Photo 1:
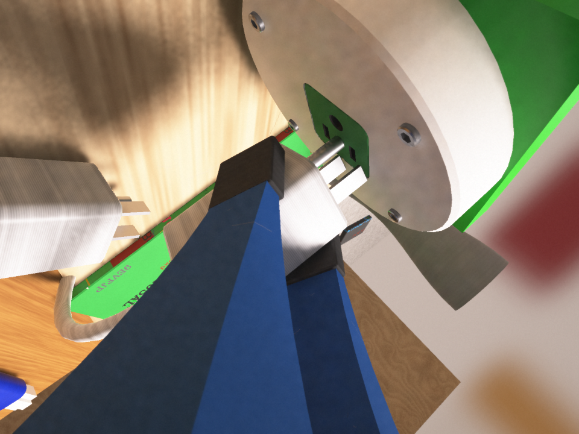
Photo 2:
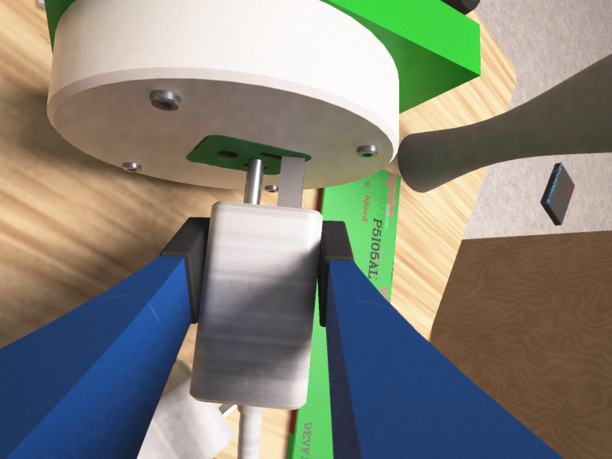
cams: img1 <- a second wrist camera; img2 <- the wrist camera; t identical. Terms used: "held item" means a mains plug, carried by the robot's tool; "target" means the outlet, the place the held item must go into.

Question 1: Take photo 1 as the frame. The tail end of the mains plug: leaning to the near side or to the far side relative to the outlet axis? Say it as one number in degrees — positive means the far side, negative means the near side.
-1
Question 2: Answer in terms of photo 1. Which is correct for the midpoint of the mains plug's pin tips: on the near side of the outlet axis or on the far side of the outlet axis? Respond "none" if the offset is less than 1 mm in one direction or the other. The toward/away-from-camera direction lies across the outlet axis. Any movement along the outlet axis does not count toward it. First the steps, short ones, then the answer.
Photo 1: tip at [347, 155], outlet at [337, 134]
Photo 2: tip at [276, 161], outlet at [247, 158]
Let g be the gap along the axis, d the offset away from photo 1's camera, and s the offset downward in photo 1
s ≈ 7.2 mm
In photo 1 it looks 2.0 mm out along the axis: 0.95 g + 0.32 d - 0.01 s = 2.0
In photo 2 it looks 8.4 mm across the axis (right is positive): 0.66 d + 0.75 s = 8.4
Solving: g = 0.6 mm, d = 4.5 mm
=> Far side
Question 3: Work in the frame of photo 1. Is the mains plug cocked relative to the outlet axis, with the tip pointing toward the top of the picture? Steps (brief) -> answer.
Tip at [347, 155]
20 mm back along its center line: [300, 191]
If it were straight, that would be at [302, 193]
The difference has a component of 3.4 px toward the top of the picture
At about 3.02 px/mm, that's 3.4 / 3.02 = 1.1 mm
Its tail end leans asin(1.1 / 20) = 3° that way, so its tip points toward the bottom of the picture
=> No
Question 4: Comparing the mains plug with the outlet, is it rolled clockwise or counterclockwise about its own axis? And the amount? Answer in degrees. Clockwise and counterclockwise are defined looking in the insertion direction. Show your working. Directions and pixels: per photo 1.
Across its tip, its midline runs from [337, 135] to [355, 173]
Matched to the outlet, that would run from [346, 140] to [347, 167]
So it's rolled about 31° counterclockwise
=> Counterclockwise, 31°
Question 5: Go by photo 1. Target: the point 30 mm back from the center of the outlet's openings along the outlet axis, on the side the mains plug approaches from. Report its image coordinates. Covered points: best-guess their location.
[267, 195]
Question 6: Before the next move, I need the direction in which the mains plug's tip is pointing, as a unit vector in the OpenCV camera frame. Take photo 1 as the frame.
[0.78, -0.62, 0.10]
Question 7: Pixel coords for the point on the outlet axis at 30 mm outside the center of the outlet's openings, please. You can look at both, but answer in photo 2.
[241, 262]
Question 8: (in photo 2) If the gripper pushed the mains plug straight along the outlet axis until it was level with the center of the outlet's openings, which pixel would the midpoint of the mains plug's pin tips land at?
[276, 159]
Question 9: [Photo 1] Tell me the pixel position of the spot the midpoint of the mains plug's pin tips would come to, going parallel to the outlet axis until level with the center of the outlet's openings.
[348, 153]
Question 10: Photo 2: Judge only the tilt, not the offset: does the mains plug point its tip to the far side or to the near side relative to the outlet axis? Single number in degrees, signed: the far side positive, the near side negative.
-1
